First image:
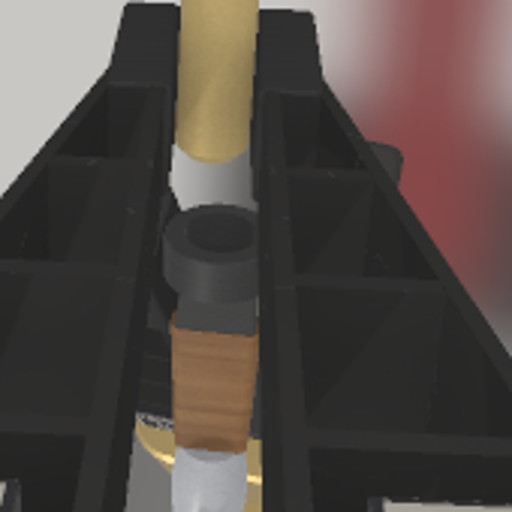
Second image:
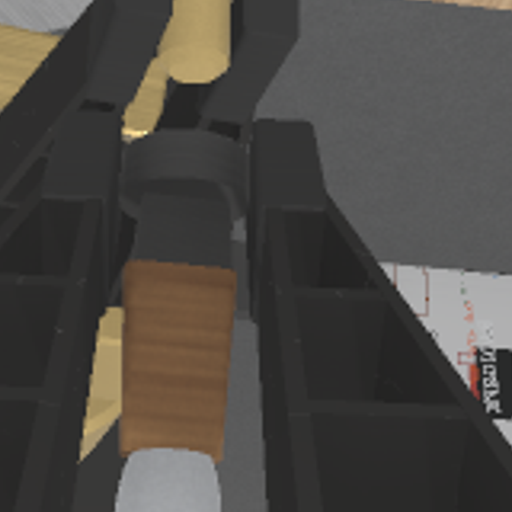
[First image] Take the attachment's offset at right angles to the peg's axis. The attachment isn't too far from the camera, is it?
Yes, it is.

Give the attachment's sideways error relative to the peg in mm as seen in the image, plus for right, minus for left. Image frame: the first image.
+3 mm

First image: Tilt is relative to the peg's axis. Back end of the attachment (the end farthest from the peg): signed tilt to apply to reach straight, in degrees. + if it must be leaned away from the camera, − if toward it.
-2.2°

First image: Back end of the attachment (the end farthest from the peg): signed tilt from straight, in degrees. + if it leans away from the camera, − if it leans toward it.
2.2°

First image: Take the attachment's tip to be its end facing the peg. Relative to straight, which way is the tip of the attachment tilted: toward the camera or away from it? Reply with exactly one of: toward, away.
toward
